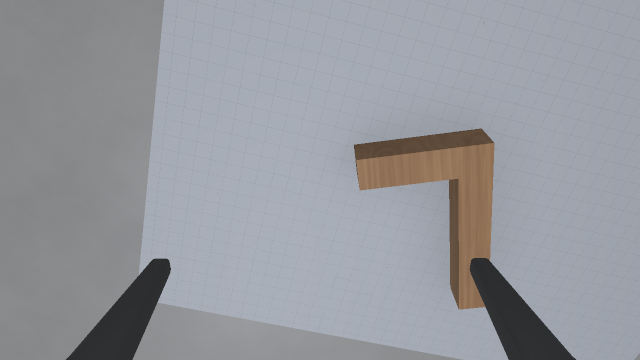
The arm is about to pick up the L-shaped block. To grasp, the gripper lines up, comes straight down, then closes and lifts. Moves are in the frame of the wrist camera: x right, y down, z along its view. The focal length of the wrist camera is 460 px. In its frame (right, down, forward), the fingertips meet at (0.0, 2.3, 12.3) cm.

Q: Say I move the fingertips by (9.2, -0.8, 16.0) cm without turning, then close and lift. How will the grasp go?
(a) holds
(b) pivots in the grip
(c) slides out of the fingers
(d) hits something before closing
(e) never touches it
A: a
